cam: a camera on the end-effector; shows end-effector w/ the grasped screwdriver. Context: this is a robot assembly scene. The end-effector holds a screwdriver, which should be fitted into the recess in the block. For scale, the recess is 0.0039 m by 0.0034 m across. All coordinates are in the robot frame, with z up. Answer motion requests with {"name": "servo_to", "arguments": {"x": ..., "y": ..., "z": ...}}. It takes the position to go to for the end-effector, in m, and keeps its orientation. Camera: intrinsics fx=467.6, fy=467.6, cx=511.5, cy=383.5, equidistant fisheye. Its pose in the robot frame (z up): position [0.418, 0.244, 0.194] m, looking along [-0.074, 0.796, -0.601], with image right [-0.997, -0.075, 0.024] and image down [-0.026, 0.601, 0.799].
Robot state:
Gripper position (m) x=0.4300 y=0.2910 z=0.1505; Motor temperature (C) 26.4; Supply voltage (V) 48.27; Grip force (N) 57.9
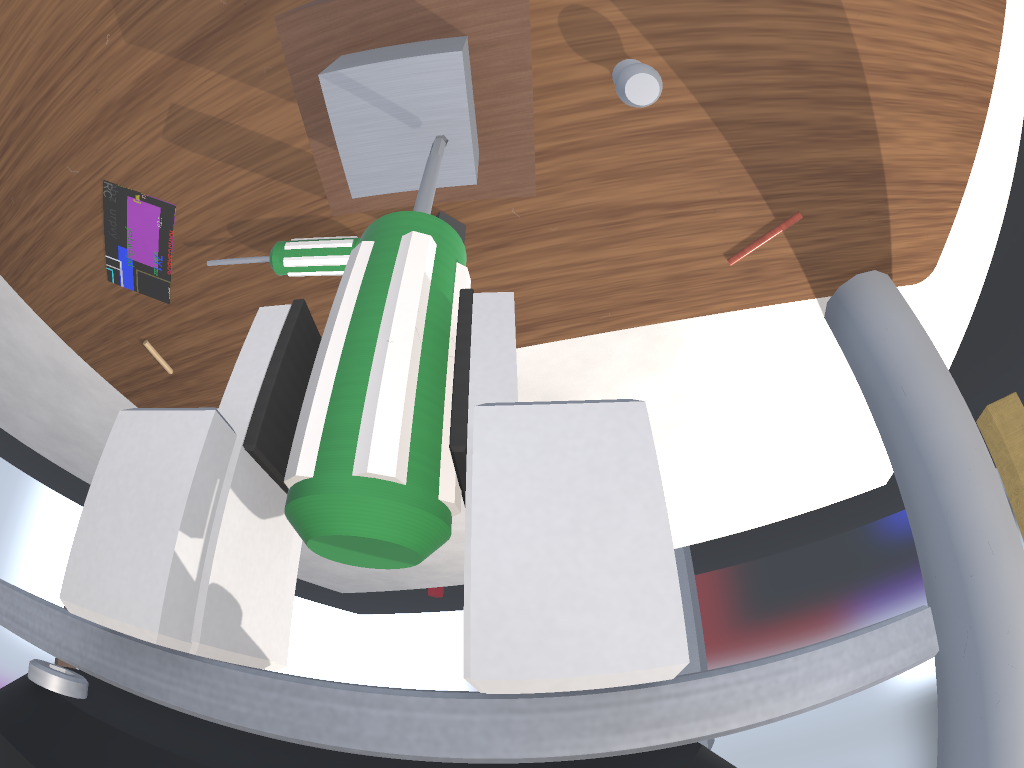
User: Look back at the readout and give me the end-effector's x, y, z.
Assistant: x=0.4300 y=0.2910 z=0.1505
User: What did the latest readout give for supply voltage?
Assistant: 48.27 V
